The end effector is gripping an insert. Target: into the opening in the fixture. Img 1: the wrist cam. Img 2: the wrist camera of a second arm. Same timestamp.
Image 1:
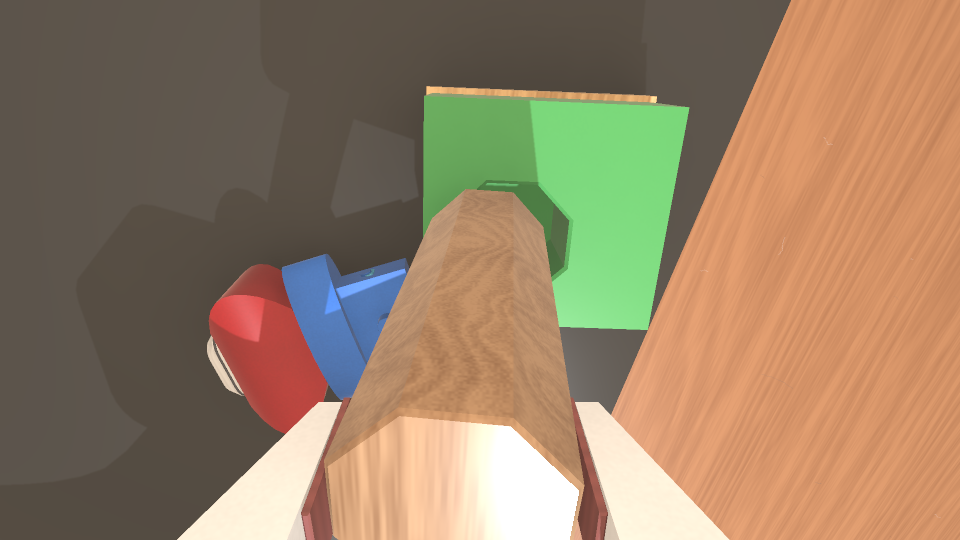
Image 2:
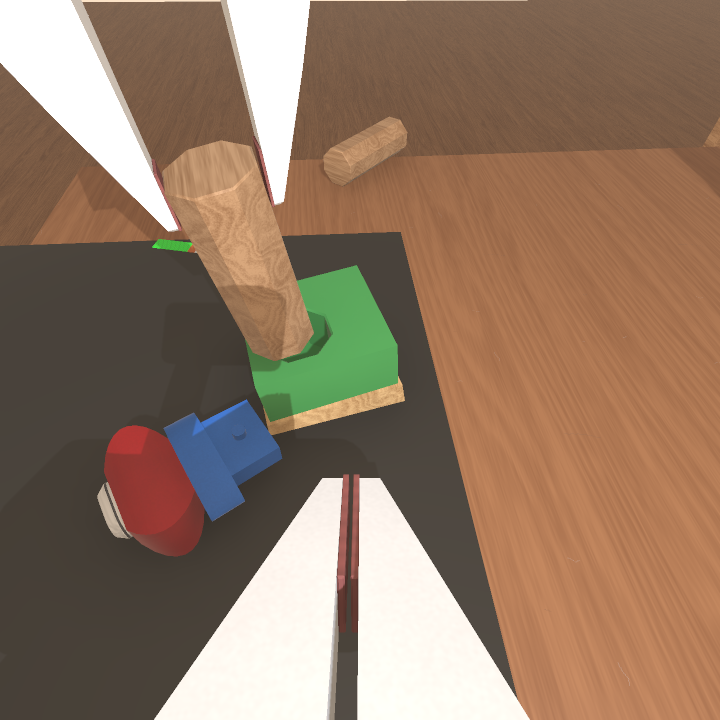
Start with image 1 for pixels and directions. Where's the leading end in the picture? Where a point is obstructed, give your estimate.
(485, 242)
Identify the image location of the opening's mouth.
(508, 242)
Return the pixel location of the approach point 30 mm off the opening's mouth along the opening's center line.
(517, 280)
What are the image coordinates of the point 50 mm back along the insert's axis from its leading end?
(474, 333)
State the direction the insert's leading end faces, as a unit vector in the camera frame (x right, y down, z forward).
[0.08, -0.42, 0.90]
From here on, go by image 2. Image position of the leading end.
(281, 333)
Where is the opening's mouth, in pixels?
(295, 333)
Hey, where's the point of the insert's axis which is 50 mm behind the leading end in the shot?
(249, 261)
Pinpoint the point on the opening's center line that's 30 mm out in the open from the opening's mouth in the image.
(283, 289)
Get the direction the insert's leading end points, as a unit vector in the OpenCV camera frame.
[0.12, 0.55, 0.83]
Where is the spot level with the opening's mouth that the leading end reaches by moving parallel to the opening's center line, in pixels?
(282, 336)
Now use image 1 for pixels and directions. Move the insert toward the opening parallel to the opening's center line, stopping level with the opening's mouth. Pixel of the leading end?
(485, 241)
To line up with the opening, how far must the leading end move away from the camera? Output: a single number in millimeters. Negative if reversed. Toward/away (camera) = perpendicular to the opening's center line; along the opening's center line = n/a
+1.7
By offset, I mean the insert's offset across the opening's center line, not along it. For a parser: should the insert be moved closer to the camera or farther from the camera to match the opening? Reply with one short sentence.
It should be moved farther from the camera.
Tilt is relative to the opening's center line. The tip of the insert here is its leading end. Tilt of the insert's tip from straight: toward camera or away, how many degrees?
Toward, 3.2°
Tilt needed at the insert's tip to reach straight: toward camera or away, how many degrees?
Away, 3.2°
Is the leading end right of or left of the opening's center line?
Left
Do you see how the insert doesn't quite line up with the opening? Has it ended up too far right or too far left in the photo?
It's ended up too far left.
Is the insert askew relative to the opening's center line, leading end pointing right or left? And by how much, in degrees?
Right, 5.1 degrees
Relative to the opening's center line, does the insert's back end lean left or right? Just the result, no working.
Left
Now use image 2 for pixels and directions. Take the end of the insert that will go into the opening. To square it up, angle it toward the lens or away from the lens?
Toward the lens
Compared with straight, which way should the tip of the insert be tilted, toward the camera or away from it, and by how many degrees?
Toward the camera, 4.2°
